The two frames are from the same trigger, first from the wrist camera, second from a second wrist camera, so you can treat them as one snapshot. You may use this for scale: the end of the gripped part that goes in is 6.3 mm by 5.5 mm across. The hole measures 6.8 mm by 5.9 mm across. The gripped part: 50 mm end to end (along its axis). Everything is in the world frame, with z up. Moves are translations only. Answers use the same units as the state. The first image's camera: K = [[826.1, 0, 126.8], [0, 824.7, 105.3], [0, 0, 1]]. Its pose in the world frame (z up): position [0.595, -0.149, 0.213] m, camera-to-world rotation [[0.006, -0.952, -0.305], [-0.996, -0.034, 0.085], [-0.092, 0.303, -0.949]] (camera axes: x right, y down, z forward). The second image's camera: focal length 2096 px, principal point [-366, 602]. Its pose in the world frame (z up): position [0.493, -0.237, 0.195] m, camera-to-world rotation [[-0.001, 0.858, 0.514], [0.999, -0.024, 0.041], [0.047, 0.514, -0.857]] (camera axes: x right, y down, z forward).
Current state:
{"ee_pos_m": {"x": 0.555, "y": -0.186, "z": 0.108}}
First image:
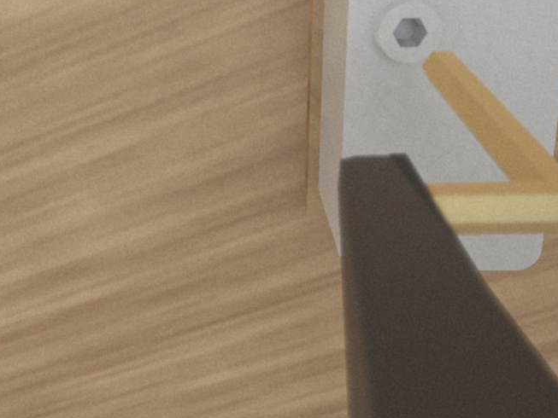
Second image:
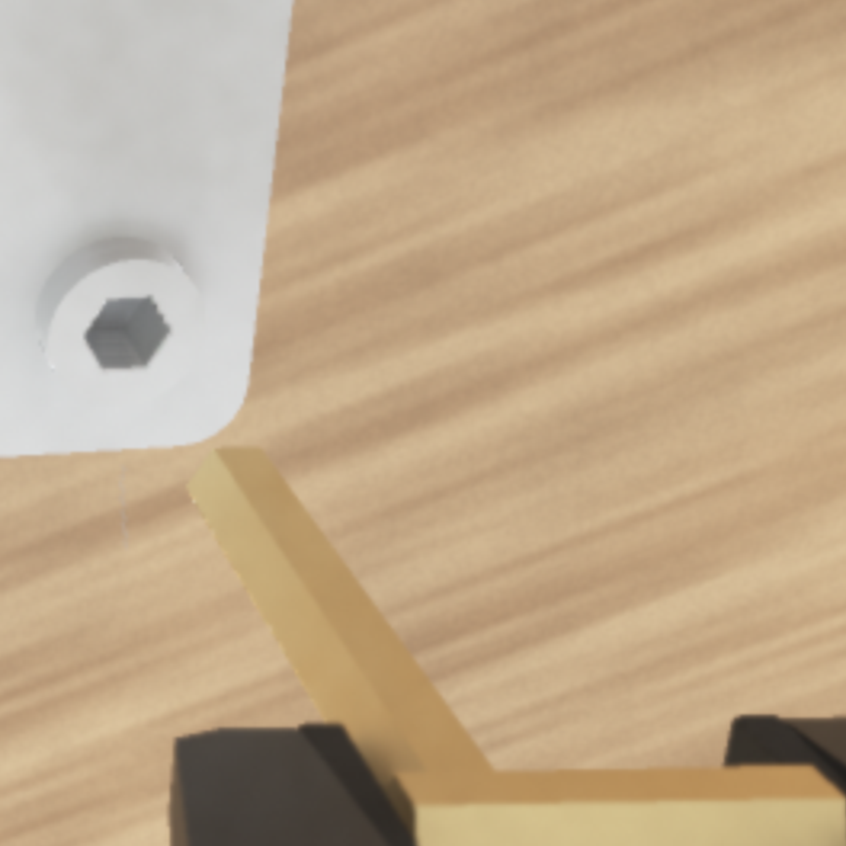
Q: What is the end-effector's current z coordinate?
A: 0.108
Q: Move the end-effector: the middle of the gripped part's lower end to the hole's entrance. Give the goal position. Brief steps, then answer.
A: Now at {"x": 0.555, "y": -0.186, "z": 0.108}
Move by {"x": 0.000, "y": -0.001, "z": -0.025}
x: 0.555 + 0.000 = 0.555
y: -0.186 - 0.001 = -0.187
z: 0.108 - 0.025 = 0.083
Answer: {"x": 0.555, "y": -0.187, "z": 0.083}
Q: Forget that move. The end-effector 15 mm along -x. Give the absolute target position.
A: {"x": 0.540, "y": -0.186, "z": 0.108}
